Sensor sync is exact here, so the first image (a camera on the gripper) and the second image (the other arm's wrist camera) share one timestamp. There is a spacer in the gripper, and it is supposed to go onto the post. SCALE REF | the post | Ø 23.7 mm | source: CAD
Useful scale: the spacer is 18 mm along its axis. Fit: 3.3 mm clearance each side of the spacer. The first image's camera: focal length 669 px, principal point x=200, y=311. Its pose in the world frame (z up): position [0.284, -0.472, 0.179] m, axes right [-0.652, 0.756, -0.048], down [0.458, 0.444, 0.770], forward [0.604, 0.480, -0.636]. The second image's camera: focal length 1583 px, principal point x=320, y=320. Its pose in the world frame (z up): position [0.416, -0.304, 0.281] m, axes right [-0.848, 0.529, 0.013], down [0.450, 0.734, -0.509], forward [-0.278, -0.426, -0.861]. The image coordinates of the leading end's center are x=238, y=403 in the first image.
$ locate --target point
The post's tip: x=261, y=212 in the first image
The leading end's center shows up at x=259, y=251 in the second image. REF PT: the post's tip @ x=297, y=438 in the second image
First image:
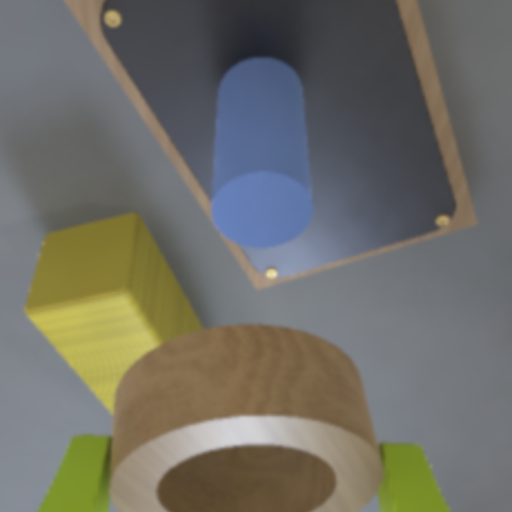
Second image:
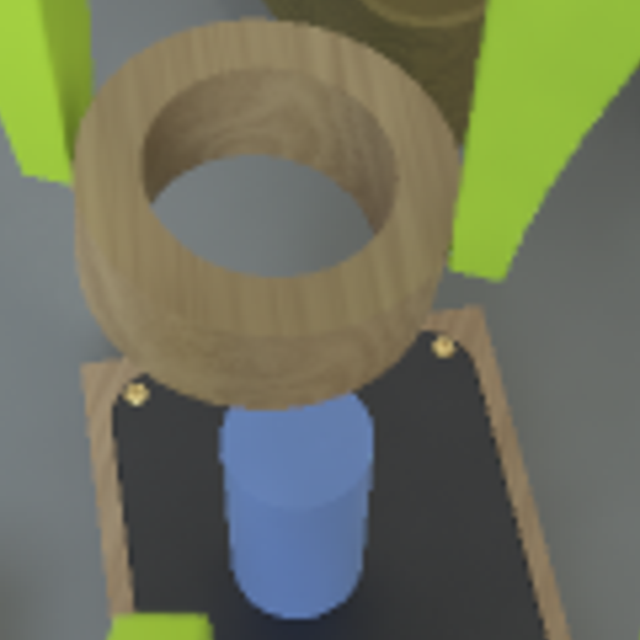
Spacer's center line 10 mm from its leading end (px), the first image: x=242, y=450
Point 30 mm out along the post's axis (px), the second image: x=297, y=342
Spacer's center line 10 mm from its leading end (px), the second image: x=265, y=205
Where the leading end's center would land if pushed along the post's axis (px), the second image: x=265, y=434
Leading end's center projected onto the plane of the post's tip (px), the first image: x=240, y=214

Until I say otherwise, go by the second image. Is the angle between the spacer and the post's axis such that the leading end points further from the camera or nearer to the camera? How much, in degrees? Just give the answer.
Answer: 1° nearer

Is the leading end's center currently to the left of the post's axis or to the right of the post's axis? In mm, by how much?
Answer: 4.9 mm left

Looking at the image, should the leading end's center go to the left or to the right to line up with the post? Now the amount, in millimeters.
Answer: 4.9 mm right

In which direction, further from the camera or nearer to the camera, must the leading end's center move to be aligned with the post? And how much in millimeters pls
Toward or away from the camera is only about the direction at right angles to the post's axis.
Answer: 0.8 mm nearer

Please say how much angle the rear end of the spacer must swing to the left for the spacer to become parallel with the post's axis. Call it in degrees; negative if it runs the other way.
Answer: 6

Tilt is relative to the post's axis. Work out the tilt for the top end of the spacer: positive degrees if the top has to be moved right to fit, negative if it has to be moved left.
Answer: -6°

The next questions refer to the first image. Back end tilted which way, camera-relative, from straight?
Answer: Toward the camera.

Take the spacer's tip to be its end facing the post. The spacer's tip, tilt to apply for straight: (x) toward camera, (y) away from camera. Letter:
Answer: x
